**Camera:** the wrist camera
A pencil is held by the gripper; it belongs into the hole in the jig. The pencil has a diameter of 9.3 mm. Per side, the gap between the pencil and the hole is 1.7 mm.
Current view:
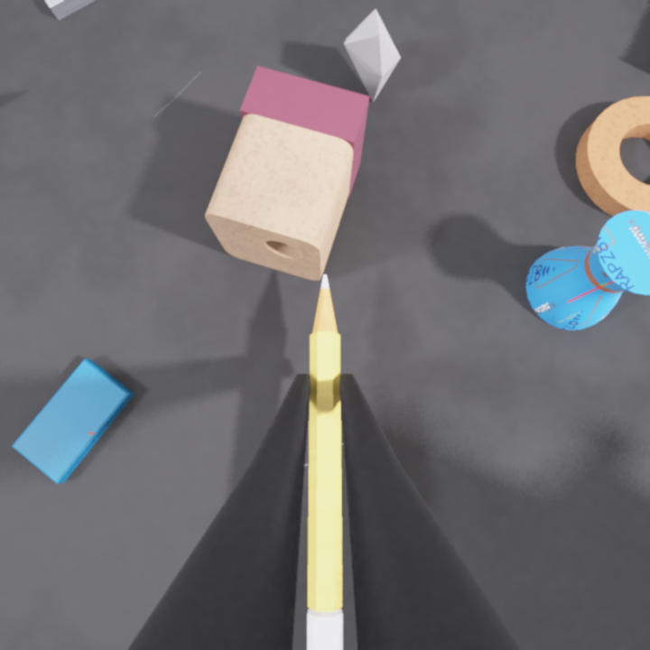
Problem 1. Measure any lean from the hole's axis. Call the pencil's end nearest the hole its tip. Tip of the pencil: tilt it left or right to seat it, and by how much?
Right by 16°

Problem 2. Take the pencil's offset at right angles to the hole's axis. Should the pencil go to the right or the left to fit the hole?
It should go to the left.

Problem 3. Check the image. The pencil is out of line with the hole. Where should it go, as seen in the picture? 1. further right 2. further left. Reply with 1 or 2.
2

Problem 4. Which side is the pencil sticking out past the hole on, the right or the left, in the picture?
right

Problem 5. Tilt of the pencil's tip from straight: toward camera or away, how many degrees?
Away, 7°

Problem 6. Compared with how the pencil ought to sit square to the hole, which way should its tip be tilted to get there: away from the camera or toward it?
Toward it

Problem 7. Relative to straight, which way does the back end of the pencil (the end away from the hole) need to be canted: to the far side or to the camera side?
Far side

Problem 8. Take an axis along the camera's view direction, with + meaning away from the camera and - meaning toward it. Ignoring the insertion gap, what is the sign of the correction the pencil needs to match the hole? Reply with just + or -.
-

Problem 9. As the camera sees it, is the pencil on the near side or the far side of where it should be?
the far side

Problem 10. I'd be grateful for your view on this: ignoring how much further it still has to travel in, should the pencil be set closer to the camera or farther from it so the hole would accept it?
closer
